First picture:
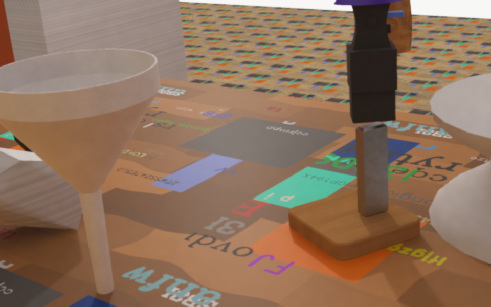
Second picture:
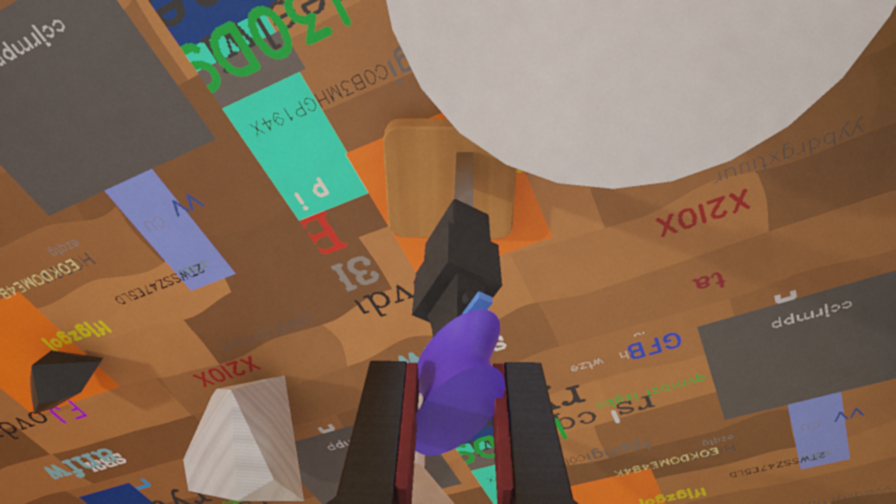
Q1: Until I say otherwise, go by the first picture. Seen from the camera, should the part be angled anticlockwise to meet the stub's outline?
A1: Yes

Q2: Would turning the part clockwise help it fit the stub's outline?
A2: No.

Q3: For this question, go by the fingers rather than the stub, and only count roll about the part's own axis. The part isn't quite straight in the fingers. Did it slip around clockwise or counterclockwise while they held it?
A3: It slipped around clockwise, 28 degrees.

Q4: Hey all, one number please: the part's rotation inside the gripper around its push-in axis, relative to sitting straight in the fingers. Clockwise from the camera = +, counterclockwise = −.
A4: 28°

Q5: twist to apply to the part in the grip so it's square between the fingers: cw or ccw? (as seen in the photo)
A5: ccw

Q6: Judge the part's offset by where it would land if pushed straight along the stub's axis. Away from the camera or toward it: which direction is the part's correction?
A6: Toward the camera.
